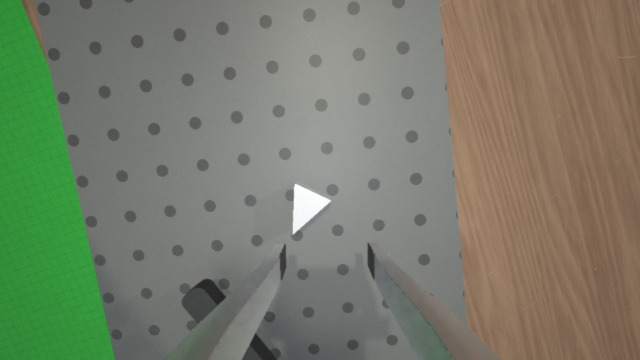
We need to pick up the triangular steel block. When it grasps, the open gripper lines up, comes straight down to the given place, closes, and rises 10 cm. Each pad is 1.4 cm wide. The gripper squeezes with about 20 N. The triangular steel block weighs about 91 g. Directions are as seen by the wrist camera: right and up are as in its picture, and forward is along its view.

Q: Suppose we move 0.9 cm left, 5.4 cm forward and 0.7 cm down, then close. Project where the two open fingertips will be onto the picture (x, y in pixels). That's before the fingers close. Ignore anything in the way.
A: [284, 243] and [343, 242]

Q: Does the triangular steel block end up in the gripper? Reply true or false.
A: false

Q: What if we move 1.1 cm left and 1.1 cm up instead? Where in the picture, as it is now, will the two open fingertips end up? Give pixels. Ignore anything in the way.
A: [268, 238] and [349, 236]

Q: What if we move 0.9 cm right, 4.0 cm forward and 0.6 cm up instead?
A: [304, 231] and [369, 230]

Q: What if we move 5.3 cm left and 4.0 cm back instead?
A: [157, 282] and [267, 280]

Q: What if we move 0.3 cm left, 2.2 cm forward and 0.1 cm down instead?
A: [286, 247] and [357, 246]
